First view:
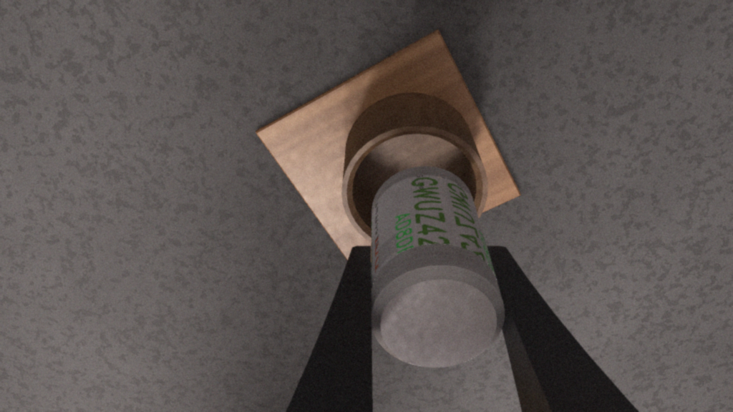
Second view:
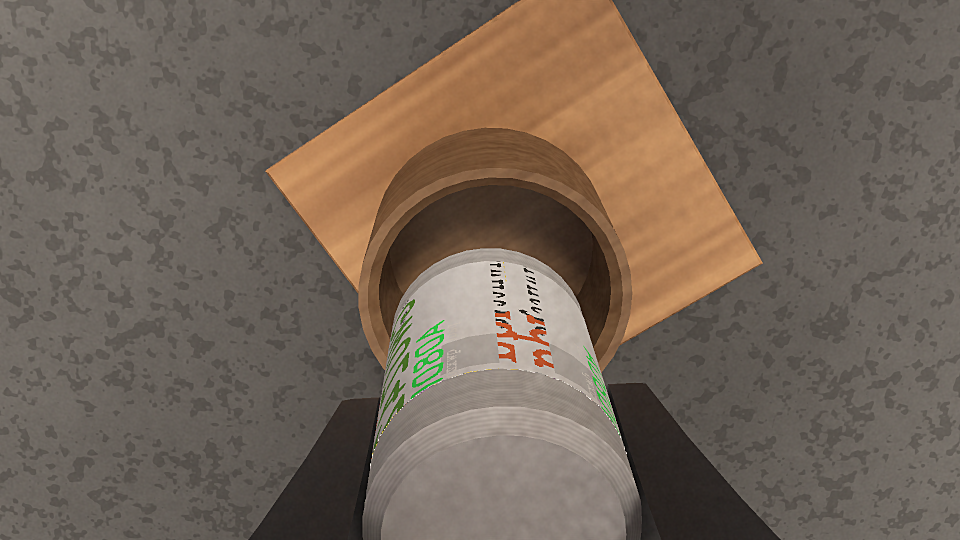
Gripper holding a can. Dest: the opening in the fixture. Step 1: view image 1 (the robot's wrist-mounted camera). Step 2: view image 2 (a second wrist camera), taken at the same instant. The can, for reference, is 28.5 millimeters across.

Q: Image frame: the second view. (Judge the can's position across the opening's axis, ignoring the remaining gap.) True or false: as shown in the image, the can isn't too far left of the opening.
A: False
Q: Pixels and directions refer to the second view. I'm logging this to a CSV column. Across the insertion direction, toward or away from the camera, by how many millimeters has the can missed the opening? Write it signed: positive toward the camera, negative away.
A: -1
